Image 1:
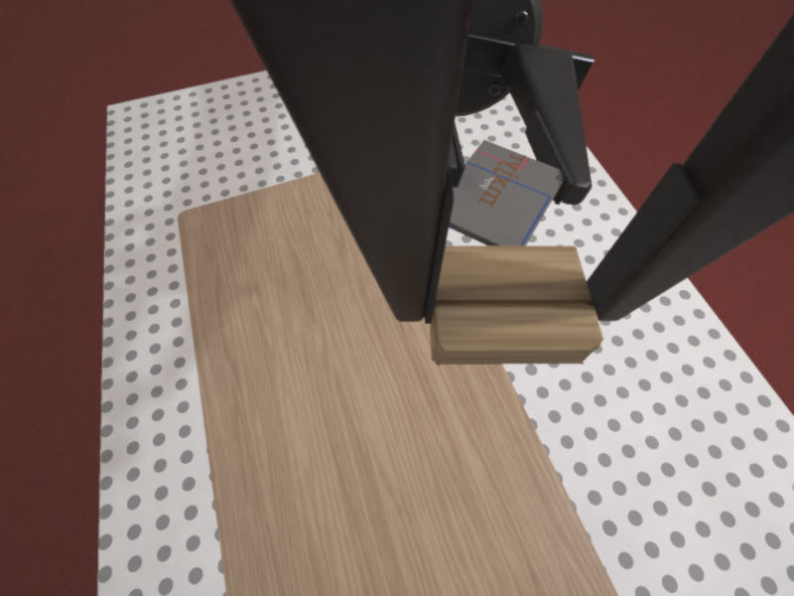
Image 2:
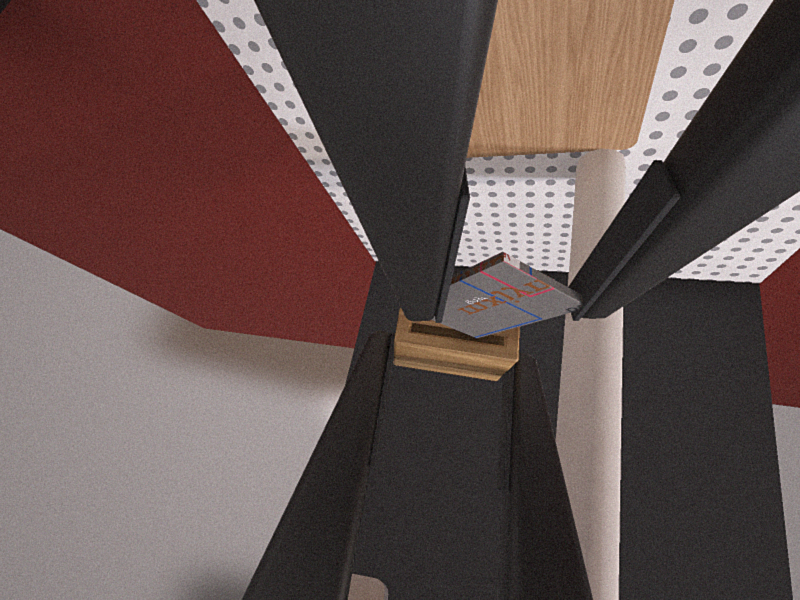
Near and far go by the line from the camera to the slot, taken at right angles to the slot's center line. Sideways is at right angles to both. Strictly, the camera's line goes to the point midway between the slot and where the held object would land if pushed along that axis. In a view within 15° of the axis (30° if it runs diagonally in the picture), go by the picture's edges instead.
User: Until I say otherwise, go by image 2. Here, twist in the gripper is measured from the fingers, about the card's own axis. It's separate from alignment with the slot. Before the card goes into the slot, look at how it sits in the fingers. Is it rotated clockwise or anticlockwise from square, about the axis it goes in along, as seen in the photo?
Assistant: It's rotated clockwise from square.

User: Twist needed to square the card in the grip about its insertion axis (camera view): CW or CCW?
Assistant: CCW

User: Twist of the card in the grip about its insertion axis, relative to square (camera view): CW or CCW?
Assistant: CW

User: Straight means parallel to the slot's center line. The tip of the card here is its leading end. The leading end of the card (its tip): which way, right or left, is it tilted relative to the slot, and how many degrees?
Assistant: Left, 31.2°

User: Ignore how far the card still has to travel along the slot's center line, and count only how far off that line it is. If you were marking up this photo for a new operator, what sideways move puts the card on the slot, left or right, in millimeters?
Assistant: Right, 5.2 mm

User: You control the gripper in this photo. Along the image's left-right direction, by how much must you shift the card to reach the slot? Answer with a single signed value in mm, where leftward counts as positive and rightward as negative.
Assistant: -5.2 mm

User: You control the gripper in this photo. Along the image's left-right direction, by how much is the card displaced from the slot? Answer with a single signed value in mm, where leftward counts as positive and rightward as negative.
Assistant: +5.2 mm
